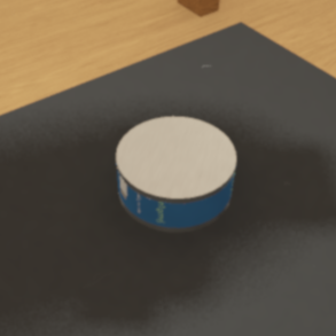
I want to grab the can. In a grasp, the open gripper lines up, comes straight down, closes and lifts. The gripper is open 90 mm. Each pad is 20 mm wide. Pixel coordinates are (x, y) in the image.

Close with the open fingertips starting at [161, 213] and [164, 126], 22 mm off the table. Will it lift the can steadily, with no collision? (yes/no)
yes
